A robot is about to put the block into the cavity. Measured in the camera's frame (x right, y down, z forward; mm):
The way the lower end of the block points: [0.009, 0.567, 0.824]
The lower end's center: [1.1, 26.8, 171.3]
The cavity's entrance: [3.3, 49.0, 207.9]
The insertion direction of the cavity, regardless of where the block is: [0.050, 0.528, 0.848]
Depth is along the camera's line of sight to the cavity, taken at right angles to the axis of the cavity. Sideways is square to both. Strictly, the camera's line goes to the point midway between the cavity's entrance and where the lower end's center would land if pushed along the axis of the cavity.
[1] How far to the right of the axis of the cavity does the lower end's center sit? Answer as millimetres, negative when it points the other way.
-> 0

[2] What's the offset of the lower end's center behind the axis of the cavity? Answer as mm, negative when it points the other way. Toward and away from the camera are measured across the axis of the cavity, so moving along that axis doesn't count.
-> -1

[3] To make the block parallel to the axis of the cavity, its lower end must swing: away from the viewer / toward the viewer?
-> Away

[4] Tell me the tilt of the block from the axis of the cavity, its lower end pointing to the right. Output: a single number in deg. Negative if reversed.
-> -3
